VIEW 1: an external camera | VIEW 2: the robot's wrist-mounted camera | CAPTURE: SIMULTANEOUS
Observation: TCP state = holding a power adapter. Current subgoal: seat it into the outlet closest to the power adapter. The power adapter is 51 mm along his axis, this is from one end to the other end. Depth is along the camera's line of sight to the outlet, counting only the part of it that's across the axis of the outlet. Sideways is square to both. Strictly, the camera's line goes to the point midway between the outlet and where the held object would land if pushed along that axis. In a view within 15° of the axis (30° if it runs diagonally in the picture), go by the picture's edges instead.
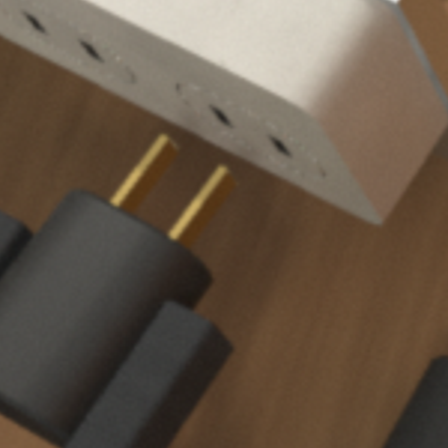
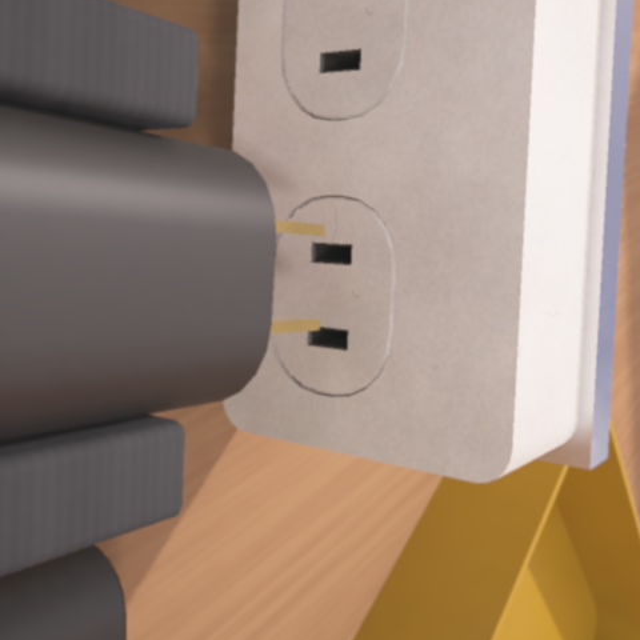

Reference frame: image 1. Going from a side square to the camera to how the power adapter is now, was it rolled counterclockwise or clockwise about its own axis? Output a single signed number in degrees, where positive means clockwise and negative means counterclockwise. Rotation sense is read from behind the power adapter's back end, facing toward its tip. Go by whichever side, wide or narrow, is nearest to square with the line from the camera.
-28
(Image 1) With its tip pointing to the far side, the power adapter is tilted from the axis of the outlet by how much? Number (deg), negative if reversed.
+1
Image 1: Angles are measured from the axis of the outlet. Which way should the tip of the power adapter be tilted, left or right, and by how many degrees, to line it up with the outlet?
Left, 2 degrees
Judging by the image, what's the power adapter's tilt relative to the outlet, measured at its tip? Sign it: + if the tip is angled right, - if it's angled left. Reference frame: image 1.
2°
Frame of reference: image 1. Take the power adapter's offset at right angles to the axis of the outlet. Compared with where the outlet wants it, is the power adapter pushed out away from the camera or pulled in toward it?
Pulled in
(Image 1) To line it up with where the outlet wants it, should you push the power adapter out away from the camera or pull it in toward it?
Push out
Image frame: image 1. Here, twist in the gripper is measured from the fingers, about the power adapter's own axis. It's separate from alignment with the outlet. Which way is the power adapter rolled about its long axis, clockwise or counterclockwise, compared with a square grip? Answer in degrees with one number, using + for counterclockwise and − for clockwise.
0
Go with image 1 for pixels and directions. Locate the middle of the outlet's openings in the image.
(250, 131)
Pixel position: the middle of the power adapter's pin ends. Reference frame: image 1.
(200, 157)
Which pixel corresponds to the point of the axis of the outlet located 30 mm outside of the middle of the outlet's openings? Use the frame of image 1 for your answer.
(148, 277)
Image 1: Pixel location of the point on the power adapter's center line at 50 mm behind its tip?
(15, 405)
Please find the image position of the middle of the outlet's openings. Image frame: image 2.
(329, 295)
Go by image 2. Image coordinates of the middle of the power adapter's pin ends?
(306, 276)
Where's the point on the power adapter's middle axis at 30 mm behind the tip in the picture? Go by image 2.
(93, 272)
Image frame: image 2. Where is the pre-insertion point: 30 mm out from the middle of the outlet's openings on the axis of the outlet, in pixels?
(144, 303)
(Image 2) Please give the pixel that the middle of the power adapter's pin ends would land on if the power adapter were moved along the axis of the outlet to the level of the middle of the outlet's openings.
(348, 275)
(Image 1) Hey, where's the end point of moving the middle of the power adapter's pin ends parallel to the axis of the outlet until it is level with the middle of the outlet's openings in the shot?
(230, 115)
